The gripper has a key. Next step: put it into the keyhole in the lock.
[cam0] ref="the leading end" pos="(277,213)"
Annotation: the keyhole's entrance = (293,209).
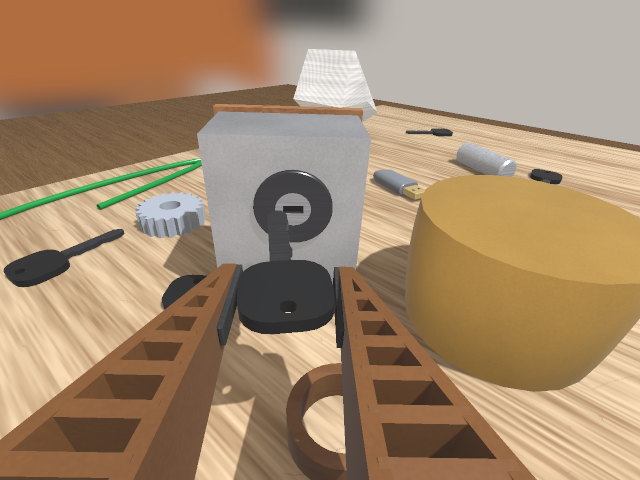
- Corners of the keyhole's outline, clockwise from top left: (282,205), (303,206), (303,213), (282,213)
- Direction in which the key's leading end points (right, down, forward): [-0.15, -0.53, 0.84]
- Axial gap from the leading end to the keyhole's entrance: 8 mm
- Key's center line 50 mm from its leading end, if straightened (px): (262,321)
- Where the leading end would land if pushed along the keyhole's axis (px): (279,203)
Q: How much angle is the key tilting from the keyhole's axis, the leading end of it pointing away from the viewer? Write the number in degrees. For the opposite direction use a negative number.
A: 1.3
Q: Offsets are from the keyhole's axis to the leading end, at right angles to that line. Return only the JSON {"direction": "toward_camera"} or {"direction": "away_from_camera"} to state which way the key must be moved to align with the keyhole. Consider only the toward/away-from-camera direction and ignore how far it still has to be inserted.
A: {"direction": "away_from_camera"}
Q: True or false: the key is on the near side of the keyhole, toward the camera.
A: True
